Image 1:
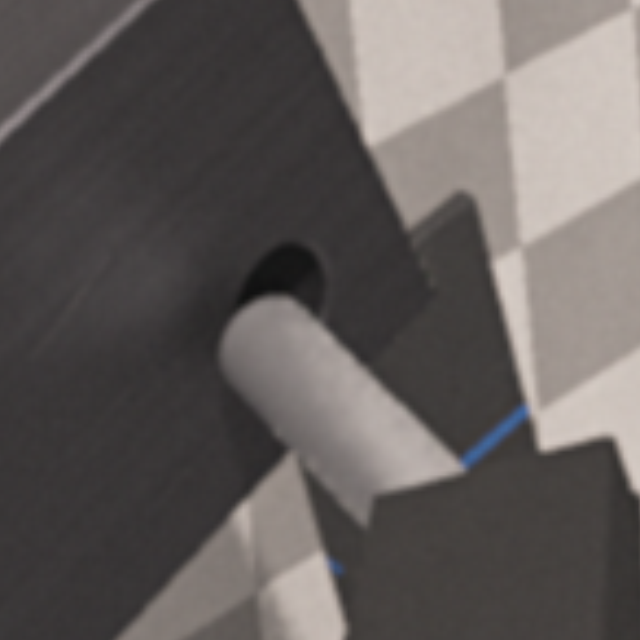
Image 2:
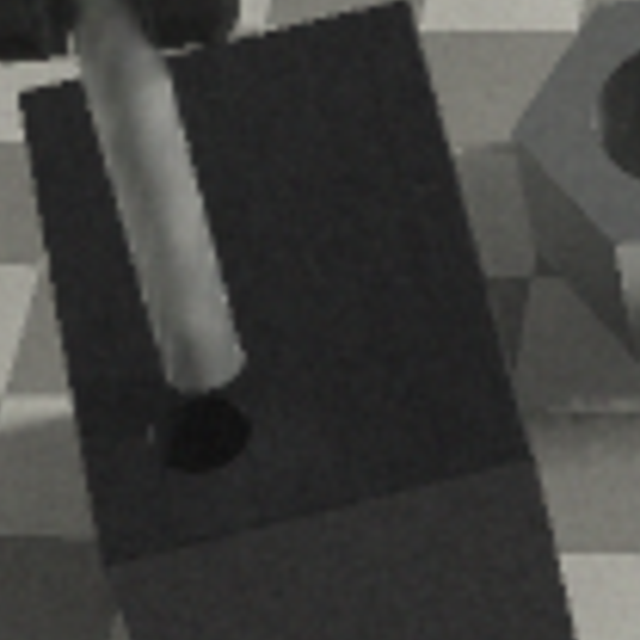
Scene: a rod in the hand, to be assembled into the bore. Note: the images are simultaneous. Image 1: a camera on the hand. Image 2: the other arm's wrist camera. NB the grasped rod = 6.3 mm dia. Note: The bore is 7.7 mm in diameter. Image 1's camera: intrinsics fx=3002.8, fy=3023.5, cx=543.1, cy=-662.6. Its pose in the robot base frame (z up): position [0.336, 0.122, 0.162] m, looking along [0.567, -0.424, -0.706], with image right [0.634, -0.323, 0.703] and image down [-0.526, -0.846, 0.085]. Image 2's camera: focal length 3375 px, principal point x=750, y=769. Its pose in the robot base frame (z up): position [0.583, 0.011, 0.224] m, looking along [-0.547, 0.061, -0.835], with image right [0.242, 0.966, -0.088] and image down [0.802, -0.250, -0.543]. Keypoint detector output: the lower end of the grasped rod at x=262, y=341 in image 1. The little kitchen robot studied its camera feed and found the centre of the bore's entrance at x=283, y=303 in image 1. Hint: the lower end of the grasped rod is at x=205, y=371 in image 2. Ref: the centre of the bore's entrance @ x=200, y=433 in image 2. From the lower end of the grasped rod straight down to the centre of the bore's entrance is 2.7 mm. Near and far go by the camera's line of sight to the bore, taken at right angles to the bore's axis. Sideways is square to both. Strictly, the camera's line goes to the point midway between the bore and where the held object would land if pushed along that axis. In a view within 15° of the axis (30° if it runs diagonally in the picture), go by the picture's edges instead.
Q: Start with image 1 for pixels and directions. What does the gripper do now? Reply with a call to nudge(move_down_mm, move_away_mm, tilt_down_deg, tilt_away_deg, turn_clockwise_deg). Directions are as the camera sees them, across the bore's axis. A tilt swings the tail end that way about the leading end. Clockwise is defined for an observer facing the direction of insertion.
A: nudge(-2.6, 3.1, -11, 8, 0)
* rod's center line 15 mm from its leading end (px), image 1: x=374, y=456
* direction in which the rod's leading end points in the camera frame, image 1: [-0.52, -0.18, 0.83]
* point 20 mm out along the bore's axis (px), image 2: x=140, y=266
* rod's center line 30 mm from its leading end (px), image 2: x=116, y=45
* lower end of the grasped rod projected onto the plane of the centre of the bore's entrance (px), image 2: x=212, y=393
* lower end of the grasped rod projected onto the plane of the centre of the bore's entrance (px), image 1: x=234, y=327
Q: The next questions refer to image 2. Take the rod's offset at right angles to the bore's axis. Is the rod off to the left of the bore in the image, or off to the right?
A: It's off to the right.
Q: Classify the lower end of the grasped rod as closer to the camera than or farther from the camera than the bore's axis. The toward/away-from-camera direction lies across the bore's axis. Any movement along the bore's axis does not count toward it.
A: farther
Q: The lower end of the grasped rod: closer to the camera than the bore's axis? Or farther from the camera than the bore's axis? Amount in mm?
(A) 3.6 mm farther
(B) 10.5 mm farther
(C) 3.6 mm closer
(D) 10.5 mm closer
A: A
